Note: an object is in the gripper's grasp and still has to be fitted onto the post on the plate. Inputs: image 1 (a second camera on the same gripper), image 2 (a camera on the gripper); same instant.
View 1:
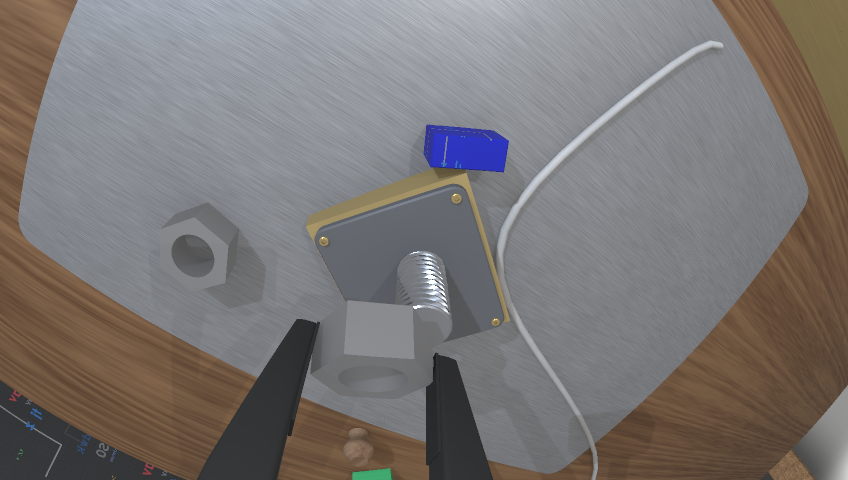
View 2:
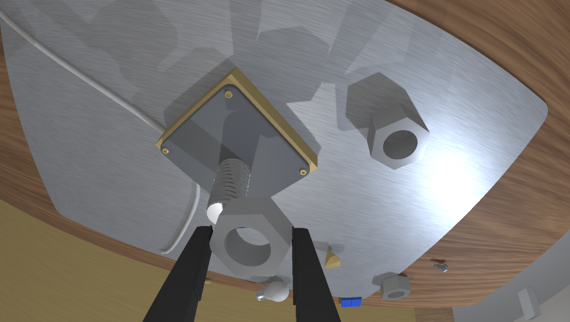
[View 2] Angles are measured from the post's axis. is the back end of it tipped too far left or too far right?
left
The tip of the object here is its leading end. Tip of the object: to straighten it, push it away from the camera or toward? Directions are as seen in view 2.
Toward
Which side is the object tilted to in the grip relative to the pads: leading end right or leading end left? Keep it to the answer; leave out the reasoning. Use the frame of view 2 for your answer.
right
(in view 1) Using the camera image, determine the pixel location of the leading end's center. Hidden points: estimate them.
(374, 329)
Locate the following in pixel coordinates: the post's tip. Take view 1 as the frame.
(423, 328)
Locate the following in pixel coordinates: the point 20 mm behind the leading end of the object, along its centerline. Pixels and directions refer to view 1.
(373, 378)
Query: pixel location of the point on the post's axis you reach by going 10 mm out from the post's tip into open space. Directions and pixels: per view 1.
(424, 345)
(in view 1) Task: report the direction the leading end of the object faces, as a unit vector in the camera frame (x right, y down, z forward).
[-0.04, -0.75, 0.66]
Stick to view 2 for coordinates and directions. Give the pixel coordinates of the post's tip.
(224, 215)
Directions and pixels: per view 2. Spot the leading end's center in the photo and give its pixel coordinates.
(256, 227)
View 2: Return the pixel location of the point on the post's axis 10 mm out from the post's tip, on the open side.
(221, 228)
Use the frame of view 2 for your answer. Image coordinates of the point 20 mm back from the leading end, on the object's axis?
(247, 247)
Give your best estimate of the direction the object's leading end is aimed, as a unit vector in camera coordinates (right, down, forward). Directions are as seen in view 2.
[0.13, -0.29, 0.95]
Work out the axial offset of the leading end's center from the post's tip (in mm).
9 mm
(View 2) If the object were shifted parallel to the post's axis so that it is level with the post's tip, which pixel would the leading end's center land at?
(257, 216)
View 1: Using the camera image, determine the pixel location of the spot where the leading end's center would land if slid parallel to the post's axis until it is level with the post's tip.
(375, 315)
